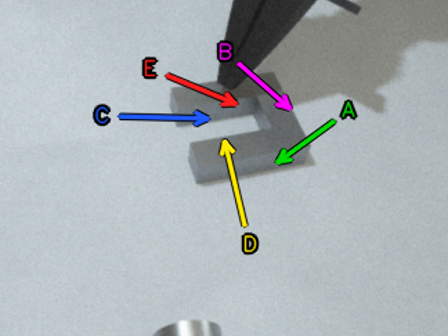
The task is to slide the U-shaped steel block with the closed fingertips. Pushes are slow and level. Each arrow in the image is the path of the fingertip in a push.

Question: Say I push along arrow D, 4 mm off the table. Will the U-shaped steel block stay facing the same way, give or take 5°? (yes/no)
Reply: no
